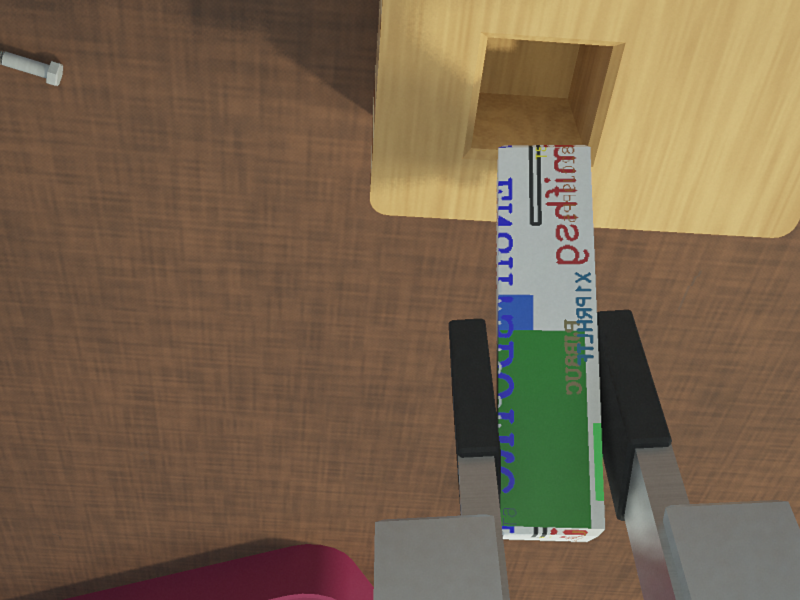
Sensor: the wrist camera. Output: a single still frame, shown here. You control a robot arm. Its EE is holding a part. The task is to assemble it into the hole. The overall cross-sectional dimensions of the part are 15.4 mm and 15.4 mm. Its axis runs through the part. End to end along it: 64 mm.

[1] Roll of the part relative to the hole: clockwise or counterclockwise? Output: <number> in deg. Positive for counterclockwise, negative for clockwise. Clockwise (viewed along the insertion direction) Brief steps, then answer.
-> Across its tip, its midline runs from (502, 164) to (579, 163)
Matched to the hole, that would run from (503, 161) to (578, 166)
So it's rolled about 9° counterclockwise
Final answer: +9
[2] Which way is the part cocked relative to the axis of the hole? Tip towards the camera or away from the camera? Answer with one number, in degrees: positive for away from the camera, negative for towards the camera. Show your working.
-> If it were straight, the part would be seen about 33° from end-on
It's seen about 62° from end-on
Its tail end leans 62 - 33 = 29° away from the camera, so its tip points towards the camera
Final answer: -29
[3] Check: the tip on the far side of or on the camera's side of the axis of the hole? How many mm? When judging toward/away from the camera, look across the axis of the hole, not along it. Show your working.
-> Tip at (540, 163), hole at (540, 103)
Gap along the axis ≈ 7.0 mm
Pushed straight in, it lands at (535, 143)
Its miss has a component of 37.1 px away from the camera
Scale that way ≈ 4.8 px/mm
Offset = 37.1 / 4.8 = 7.7 mm
Final answer: 7.7 mm to the far side
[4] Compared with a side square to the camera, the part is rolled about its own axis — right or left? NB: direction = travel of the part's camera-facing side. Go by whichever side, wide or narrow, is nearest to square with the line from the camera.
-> Right
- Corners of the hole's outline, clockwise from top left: (488, 41), (615, 50), (587, 159), (471, 152)
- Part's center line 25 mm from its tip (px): (543, 296)
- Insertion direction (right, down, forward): [-0.01, -0.66, 0.75]
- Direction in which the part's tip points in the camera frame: [0.04, -0.95, 0.32]
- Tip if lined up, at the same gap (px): (545, 123)
